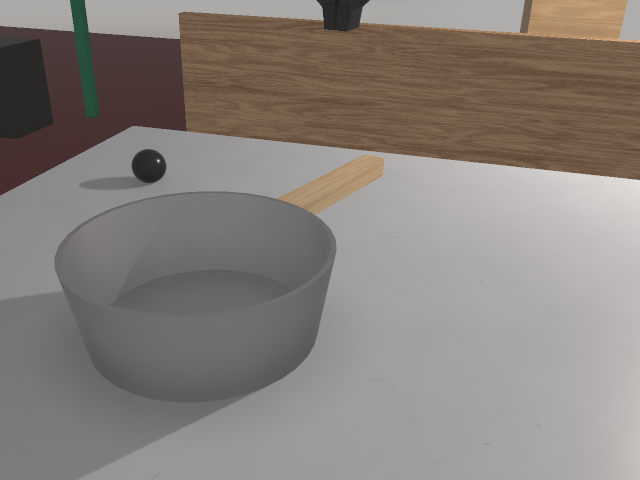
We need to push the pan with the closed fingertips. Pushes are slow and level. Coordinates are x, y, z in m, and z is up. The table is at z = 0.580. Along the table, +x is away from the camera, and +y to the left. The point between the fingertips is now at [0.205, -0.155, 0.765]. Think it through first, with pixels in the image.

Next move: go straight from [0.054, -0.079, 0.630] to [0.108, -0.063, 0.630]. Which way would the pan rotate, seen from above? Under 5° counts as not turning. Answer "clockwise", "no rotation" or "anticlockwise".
Center of mass: [212, 292]
Path: [182, 359] to [173, 300]
Looking along the push, its line passes 0.027 m left of the center of mass.
Pushing on the left turns it clockwise.
Answer: clockwise
